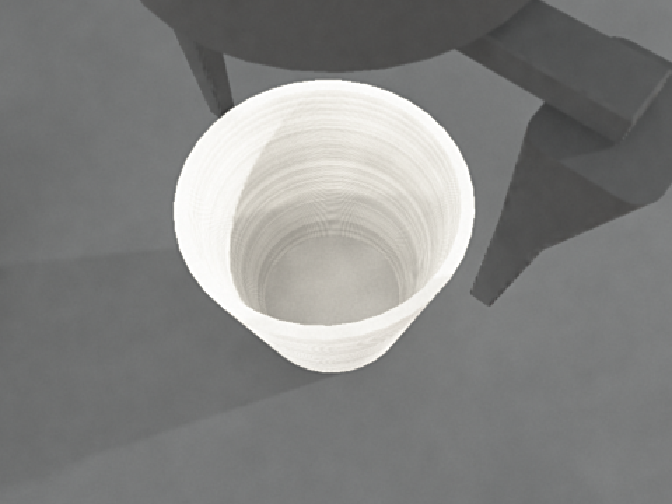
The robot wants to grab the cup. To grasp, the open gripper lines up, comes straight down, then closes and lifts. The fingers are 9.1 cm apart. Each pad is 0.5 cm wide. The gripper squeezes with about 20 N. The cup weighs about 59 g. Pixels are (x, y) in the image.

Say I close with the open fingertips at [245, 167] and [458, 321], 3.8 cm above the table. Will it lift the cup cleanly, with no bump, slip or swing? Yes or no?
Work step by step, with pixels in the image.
Way in: clear.
The fingers overlap it by 3.7 cm from their tips.
Width at the pads: 8.0 cm
Once gripped, the pads press on it about 10° from head-on.
Weight: about 59 g
Center of mass: [329, 260], 0.8 cm horizontally from the middle of where it's gripped
The pads can hold that.
Answer: Yes
